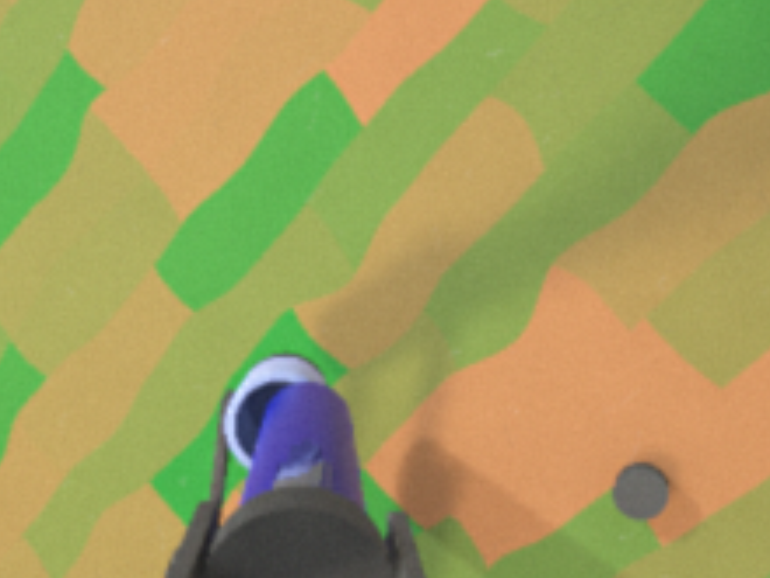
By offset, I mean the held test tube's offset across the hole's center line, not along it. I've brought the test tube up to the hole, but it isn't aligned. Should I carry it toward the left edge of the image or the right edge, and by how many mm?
The left edge, 8.2 mm
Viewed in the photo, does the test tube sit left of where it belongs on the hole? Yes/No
No
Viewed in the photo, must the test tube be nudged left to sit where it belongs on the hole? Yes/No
Yes
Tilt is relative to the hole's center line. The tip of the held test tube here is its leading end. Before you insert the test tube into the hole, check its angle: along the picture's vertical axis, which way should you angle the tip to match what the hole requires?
Down
